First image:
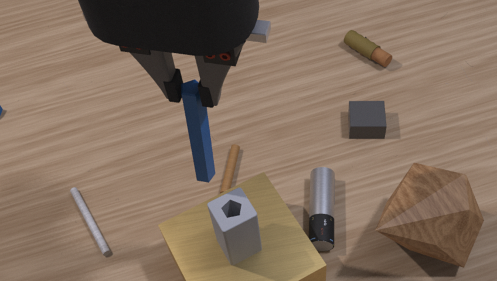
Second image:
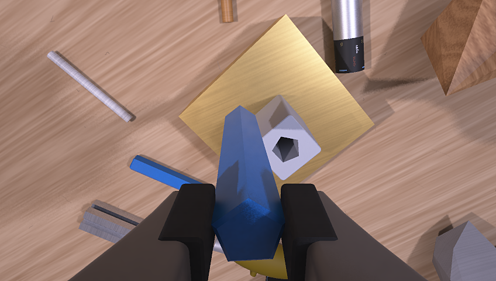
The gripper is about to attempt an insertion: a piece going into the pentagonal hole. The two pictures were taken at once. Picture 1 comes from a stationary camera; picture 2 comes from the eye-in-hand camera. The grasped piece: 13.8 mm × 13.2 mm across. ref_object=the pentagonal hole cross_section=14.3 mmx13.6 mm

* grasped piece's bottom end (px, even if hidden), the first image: [205, 175]
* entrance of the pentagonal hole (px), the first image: [231, 208]
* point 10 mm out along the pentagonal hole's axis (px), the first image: [230, 201]
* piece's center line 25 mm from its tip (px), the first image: [201, 154]
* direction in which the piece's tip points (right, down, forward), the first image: [0.03, 0.61, 0.79]
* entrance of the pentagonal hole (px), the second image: [286, 149]
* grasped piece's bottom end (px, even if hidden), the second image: [240, 120]
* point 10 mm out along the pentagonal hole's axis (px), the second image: [289, 156]
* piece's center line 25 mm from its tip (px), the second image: [241, 135]
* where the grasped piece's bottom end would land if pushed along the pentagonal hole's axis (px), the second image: [240, 115]
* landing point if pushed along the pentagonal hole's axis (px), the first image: [206, 181]
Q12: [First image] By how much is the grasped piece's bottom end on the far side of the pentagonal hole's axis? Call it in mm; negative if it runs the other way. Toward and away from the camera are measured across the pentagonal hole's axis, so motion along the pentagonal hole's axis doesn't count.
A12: +26
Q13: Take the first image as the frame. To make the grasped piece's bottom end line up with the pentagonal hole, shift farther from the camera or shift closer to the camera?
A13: closer
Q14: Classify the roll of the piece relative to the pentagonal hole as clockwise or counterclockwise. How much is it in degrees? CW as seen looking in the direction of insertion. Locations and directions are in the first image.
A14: 23° clockwise
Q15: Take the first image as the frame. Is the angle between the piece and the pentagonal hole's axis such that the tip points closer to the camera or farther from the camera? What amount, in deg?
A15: 1° closer
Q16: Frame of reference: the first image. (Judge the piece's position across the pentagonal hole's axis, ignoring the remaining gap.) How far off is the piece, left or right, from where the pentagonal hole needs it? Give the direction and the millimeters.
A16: 13 mm left
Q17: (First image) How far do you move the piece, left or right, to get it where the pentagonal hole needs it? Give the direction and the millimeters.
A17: 13 mm right
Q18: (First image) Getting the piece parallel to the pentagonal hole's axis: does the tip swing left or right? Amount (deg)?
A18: 3° right
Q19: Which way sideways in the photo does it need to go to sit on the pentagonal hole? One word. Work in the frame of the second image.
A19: right
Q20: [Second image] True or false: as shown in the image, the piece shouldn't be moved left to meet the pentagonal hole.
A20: True
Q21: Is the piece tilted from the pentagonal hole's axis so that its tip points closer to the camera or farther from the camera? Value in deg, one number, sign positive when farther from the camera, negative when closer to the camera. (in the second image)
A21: +2
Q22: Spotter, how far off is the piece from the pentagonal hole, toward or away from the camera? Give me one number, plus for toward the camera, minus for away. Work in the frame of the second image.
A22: +21 mm
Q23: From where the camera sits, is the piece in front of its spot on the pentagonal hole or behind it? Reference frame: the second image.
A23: in front
